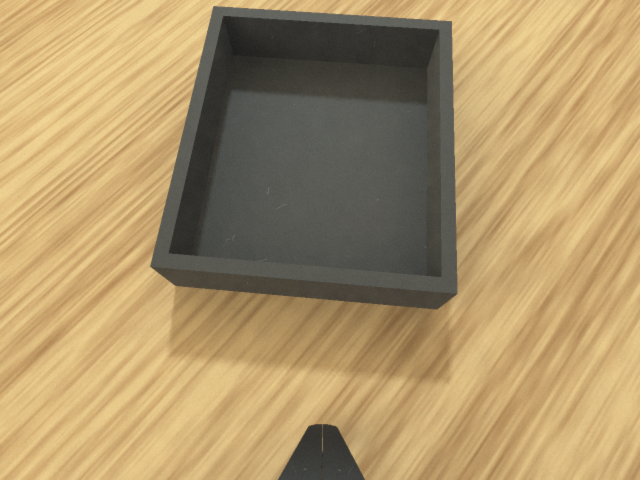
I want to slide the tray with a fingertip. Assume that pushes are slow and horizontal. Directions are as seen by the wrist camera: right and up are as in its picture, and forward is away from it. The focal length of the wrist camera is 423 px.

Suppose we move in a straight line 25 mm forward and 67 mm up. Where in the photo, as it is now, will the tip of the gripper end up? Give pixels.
(321, 188)

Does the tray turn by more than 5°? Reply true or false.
false
